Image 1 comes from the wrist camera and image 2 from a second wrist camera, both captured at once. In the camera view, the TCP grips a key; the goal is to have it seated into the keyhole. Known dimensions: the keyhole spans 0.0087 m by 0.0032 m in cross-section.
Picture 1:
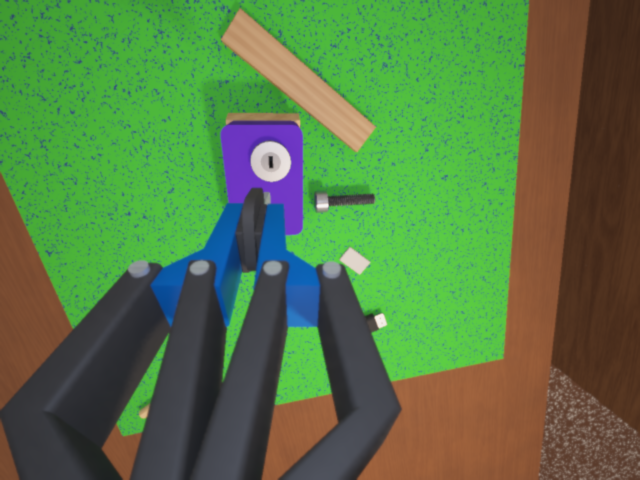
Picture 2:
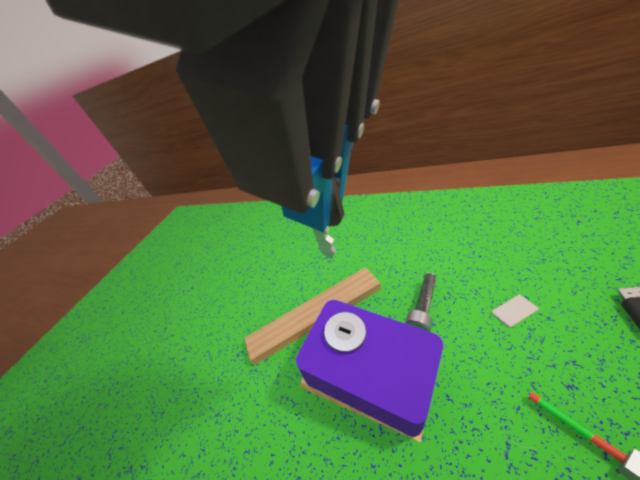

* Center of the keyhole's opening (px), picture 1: (270, 162)
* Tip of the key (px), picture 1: (267, 198)
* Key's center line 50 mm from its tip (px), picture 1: (249, 242)
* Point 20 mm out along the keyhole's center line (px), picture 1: (270, 169)
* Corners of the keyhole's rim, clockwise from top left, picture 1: (268, 155), (272, 155), (273, 168), (268, 168)
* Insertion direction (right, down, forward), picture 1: [-0.11, -0.45, 0.89]
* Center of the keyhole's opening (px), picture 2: (344, 330)
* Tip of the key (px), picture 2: (330, 256)
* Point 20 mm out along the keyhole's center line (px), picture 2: (341, 314)
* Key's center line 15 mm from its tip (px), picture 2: (323, 236)
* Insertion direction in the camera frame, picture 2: [0.16, 0.70, 0.69]
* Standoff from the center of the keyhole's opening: 75.0 mm
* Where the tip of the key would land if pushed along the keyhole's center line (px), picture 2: (345, 330)
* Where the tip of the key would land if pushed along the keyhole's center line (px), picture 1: (270, 162)
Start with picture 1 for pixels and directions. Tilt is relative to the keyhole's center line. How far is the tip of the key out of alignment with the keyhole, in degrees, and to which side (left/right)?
5 degrees, right
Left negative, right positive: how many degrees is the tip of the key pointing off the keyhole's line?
5°
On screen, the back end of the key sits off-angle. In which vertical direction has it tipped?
Up
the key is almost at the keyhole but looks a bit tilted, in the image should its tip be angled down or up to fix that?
its tip should be angled up.
